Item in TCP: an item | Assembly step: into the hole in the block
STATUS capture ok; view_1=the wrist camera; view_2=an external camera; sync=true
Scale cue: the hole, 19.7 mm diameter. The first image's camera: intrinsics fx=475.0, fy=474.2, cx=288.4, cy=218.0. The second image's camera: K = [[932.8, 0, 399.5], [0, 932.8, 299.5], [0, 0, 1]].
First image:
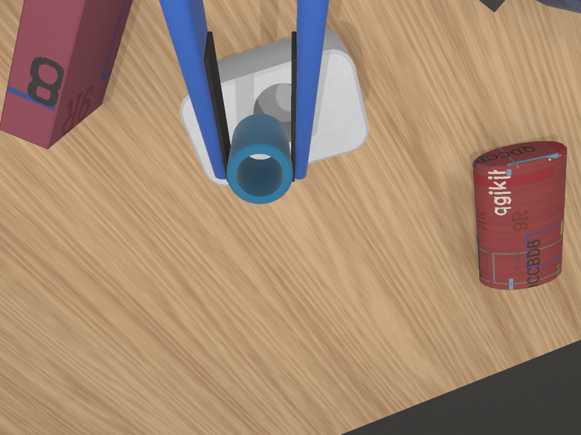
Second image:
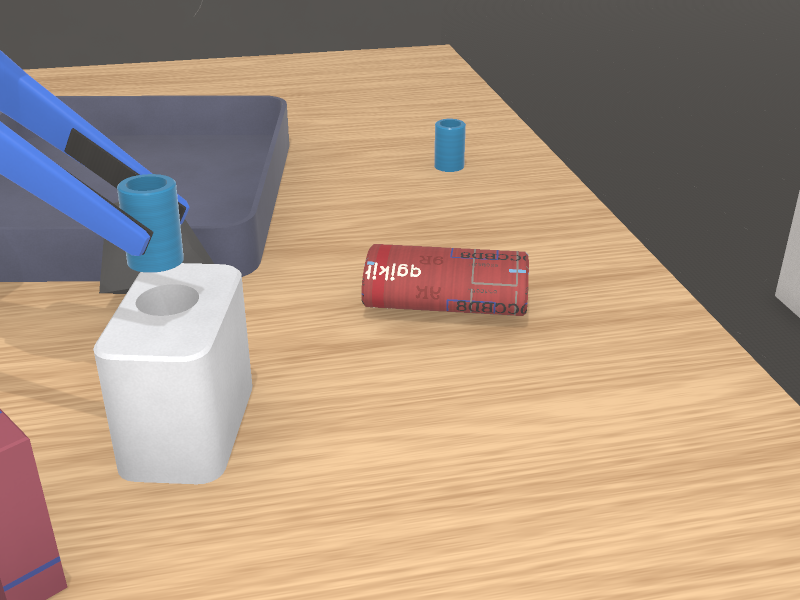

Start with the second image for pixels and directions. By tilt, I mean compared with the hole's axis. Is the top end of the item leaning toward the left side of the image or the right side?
Right side
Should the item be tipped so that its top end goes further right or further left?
left
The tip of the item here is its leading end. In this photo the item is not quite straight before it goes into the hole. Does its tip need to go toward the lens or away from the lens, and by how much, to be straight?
Away from the lens, 2°
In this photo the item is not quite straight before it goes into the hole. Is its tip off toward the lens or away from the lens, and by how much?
Toward the lens, 2°
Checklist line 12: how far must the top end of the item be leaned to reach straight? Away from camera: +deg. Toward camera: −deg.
-2°
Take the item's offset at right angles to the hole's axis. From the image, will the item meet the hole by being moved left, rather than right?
No
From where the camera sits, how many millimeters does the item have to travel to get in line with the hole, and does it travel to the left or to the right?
2 mm, to the right
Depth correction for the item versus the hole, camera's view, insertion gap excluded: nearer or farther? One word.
farther
